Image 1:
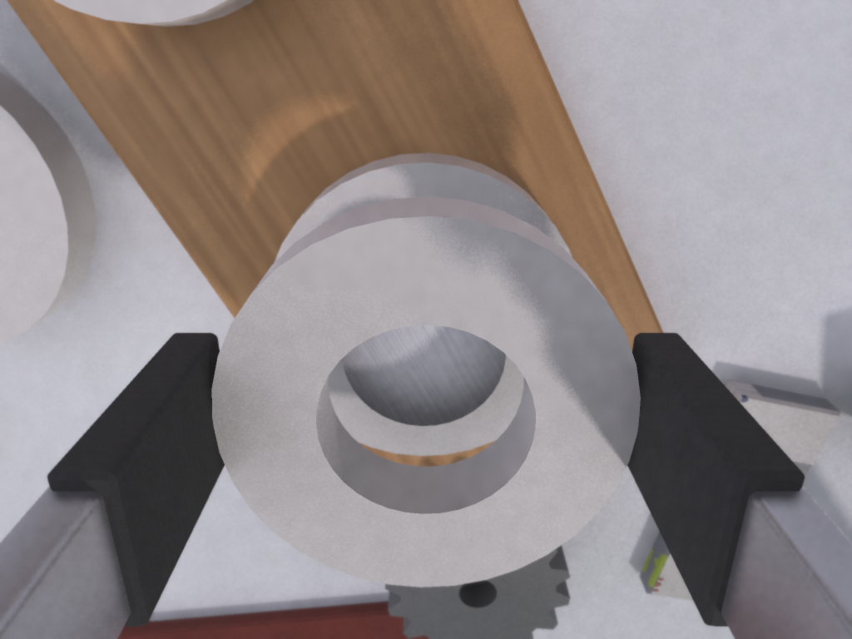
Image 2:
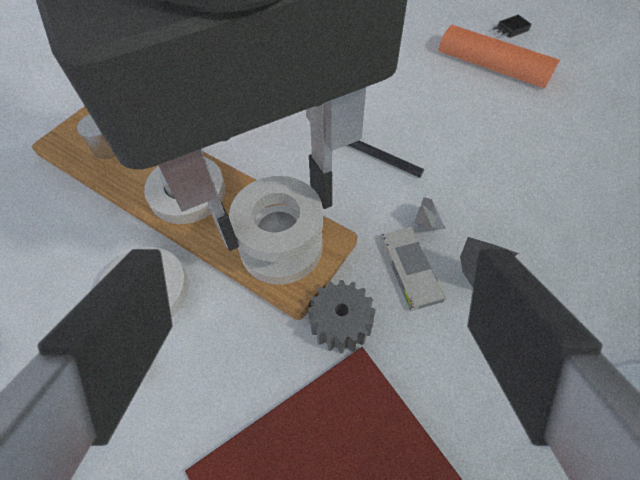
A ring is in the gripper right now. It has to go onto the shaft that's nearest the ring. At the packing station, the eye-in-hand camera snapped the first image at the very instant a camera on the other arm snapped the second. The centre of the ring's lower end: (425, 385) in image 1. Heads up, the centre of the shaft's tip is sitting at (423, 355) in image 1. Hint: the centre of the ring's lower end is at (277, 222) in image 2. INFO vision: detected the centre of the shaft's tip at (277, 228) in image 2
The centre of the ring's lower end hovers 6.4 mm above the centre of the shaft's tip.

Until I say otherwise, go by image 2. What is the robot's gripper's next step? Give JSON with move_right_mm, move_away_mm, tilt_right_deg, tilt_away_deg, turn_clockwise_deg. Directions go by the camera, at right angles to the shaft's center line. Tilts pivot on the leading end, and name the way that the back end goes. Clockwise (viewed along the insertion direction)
{"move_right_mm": -0.5, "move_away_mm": 0.8, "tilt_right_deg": 0, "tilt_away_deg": 0, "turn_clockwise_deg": 0}
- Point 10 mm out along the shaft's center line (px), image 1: (423, 393)
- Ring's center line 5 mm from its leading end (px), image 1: (425, 406)
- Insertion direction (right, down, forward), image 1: [0.00, -0.39, 0.92]
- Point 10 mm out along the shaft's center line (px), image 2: (275, 217)
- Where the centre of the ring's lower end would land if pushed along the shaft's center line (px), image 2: (279, 229)
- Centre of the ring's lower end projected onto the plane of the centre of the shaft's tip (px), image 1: (426, 361)

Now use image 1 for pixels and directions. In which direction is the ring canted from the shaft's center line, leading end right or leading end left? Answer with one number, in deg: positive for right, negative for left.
0

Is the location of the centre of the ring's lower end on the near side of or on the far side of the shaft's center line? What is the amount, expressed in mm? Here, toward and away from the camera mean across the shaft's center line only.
Far side, 1 mm

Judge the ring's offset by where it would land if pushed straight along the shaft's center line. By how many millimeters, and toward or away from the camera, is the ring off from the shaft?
1 mm away from the camera.
